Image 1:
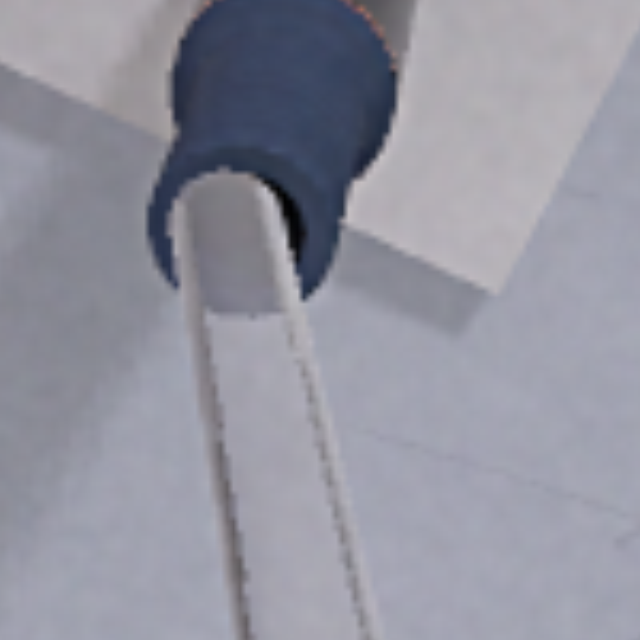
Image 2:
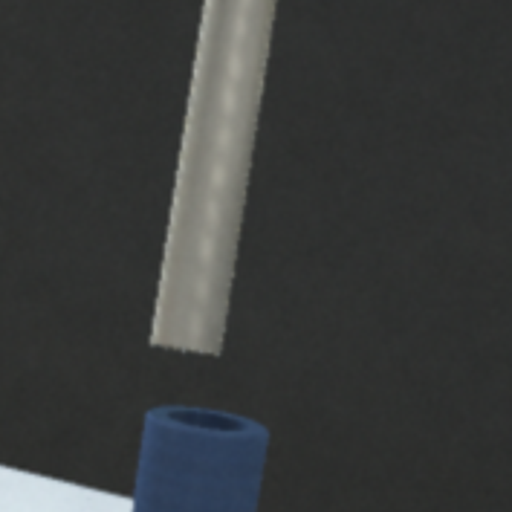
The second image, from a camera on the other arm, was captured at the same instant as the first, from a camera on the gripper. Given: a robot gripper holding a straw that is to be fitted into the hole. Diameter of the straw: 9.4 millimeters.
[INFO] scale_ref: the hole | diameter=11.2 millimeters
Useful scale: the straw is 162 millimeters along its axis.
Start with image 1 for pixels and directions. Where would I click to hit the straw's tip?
(226, 223)
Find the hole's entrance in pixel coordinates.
(241, 232)
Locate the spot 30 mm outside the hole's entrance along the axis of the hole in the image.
(200, 372)
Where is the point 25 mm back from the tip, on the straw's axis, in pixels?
(248, 337)
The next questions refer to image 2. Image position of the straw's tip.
(185, 349)
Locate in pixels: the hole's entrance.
(207, 420)
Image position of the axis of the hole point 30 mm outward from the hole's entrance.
(242, 201)
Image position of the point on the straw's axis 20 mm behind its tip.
(208, 205)
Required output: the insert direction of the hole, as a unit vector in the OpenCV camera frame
[-0.13, 0.98, 0.18]
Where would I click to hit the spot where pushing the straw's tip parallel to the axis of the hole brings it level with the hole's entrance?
(175, 415)
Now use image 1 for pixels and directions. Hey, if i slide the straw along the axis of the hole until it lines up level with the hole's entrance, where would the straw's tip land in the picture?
(238, 184)
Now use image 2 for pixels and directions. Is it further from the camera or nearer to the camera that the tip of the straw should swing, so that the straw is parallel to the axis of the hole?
further
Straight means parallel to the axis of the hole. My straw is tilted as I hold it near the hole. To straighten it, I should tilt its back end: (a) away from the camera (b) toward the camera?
b
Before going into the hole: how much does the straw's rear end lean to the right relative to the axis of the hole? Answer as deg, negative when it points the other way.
0.1
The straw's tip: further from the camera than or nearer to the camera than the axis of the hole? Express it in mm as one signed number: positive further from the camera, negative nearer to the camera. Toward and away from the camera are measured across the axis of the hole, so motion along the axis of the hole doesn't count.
0
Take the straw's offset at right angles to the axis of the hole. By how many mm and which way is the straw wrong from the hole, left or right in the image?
4 mm left
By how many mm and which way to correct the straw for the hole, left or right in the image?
4 mm right
